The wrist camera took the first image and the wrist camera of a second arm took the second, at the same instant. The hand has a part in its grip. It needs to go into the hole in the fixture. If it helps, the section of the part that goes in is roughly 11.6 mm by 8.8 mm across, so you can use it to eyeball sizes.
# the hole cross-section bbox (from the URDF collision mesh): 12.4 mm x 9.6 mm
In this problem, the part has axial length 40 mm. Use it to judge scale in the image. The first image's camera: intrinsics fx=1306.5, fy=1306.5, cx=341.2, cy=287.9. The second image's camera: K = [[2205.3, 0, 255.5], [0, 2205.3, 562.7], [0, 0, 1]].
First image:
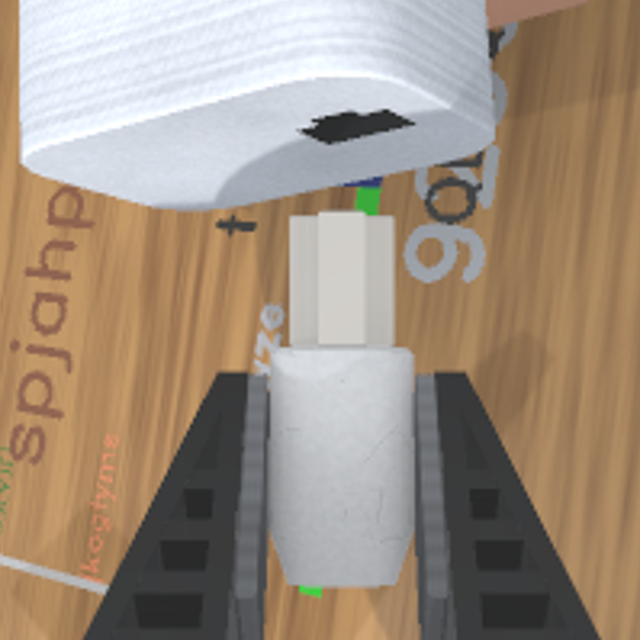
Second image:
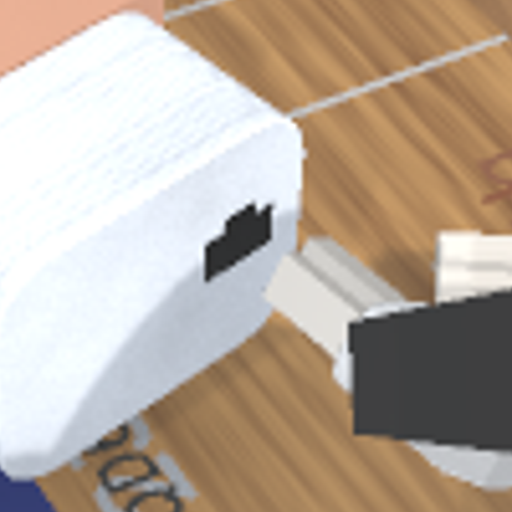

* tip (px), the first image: (341, 221)
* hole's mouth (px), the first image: (356, 127)
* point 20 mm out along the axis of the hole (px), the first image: (366, 294)
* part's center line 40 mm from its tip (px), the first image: (341, 580)
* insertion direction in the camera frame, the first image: [-0.05, -0.98, 0.18]
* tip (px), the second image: (300, 273)
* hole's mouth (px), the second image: (238, 242)
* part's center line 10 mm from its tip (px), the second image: (352, 317)
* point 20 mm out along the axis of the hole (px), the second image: (346, 324)
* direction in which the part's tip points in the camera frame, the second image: [-0.66, -0.61, 0.44]
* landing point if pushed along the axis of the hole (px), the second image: (236, 225)
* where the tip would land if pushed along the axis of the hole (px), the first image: (336, 121)
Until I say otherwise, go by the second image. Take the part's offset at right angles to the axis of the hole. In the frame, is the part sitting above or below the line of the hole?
Above
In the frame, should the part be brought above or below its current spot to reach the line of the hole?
Below
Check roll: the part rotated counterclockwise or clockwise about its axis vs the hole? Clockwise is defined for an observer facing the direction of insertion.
clockwise
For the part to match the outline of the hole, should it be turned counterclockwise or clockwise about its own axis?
counterclockwise
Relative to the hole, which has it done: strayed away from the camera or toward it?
toward
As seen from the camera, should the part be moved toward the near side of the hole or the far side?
far
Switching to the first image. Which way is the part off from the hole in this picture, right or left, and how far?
Left, 2 mm
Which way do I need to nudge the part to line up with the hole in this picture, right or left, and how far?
Right, 2 mm
